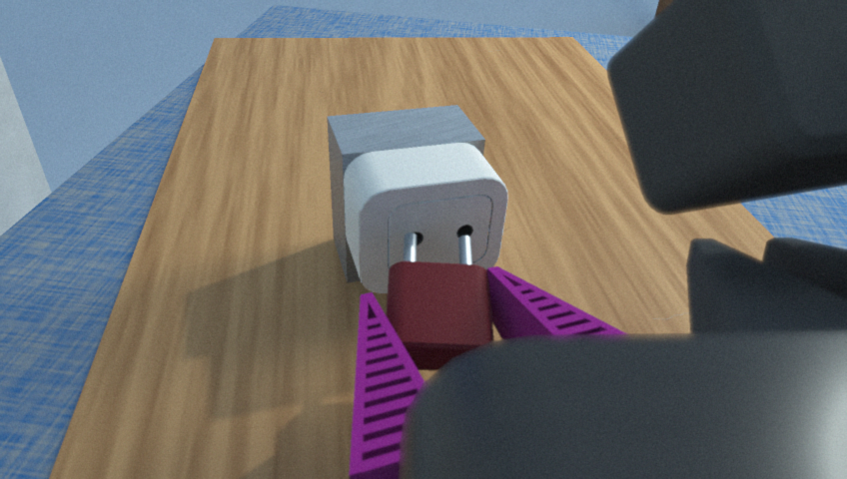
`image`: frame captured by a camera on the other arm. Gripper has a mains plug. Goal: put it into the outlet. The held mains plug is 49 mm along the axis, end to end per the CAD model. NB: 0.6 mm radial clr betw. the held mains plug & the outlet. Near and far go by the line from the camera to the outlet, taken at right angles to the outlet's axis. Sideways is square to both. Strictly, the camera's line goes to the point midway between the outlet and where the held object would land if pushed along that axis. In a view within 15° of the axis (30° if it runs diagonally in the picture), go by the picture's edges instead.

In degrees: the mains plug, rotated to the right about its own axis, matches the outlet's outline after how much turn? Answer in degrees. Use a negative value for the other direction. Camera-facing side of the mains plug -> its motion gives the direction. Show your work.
Across its leading end, its midline runs from [404, 235] to [470, 238]
Matched to the outlet, that would run from [404, 235] to [470, 238]
So it's rolled about 0°
Answer: 0
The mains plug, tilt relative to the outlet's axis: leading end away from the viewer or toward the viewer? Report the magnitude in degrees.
Toward, 4°
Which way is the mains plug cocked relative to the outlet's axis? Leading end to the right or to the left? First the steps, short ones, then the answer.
Leading end at [437, 237]
30 mm back along its center line: [438, 307]
If it were straight, that would be at [467, 292]
The difference has a component of 32.5 px to the left
At about 3.17 px/mm, that's 32.5 / 3.17 = 10.3 mm
Its back end leans asin(10.3 / 30) = 20° that way, so its leading end points to the right
Answer: Right
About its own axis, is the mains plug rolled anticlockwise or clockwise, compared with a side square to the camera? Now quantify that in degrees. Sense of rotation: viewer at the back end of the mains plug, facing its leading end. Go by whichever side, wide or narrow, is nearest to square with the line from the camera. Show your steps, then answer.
Across its leading end, its midline runs from [404, 235] to [470, 238]
Square to the camera, that would run from [404, 237] to [470, 236]
So it's rolled about 6° clockwise
Answer: Clockwise, 6°
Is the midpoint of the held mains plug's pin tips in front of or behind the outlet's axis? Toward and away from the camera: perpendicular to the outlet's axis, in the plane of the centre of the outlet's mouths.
In front
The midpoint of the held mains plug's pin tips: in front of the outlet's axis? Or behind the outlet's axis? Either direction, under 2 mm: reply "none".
In front
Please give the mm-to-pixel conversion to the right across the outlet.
2.8
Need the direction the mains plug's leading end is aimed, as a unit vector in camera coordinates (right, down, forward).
[0.00, -0.75, 0.66]
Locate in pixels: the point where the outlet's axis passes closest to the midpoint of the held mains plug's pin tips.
[444, 243]
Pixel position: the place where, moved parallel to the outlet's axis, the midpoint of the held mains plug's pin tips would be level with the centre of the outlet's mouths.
[433, 229]
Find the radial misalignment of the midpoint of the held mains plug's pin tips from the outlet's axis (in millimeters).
4.2 mm
